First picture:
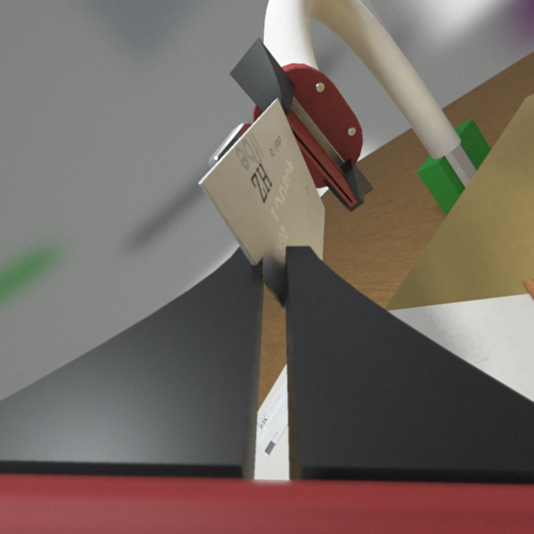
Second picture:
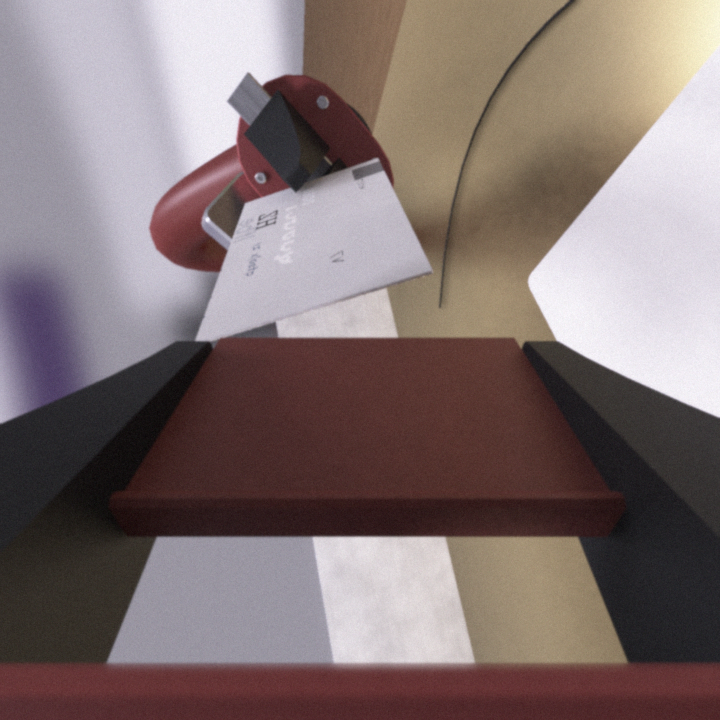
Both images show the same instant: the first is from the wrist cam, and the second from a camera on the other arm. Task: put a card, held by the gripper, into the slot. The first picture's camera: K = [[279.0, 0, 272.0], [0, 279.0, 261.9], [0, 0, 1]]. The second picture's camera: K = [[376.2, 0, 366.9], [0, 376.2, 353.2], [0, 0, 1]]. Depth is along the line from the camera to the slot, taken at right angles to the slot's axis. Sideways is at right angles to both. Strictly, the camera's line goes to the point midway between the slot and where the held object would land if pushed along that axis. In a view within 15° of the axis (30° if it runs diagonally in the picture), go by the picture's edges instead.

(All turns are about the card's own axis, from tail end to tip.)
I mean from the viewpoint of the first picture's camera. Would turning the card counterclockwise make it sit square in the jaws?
No
